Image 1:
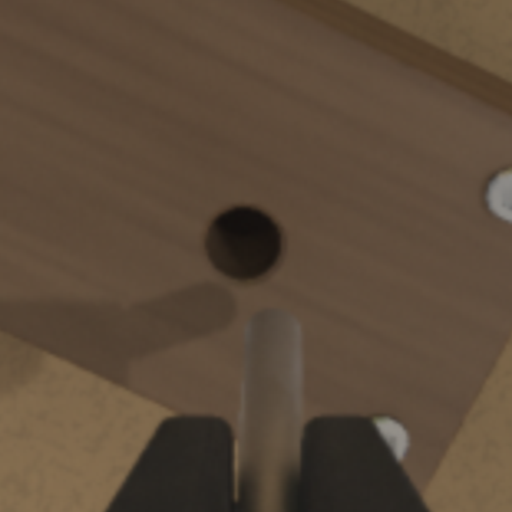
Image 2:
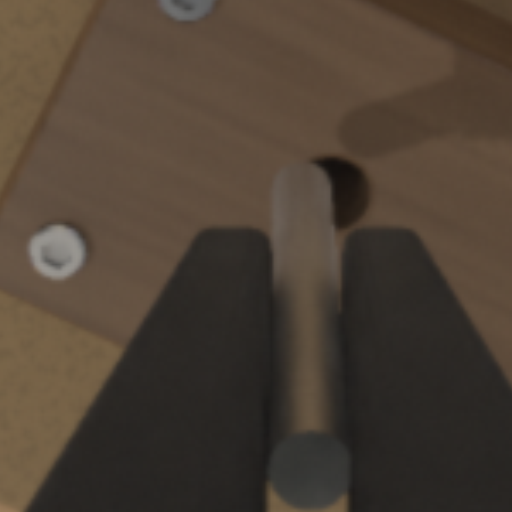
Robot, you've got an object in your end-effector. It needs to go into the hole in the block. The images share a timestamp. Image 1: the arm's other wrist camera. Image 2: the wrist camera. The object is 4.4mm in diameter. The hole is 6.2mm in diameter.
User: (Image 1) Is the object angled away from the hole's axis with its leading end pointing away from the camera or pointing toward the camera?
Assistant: Toward
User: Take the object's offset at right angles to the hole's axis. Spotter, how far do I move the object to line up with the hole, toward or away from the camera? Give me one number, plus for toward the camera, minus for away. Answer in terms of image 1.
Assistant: +4.1 mm
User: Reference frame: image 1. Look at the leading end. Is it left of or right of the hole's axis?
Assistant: Right
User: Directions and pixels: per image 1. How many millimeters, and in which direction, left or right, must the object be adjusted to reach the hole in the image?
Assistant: 2.4 mm, left
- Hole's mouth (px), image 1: [243, 245]
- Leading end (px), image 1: [273, 334]
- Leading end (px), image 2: [301, 189]
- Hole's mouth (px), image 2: [331, 196]
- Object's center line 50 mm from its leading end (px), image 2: [309, 435]
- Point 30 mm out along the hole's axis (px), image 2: [336, 343]
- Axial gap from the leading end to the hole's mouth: 10.6 mm
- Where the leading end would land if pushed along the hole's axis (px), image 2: [301, 145]
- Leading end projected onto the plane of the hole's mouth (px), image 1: [272, 294]
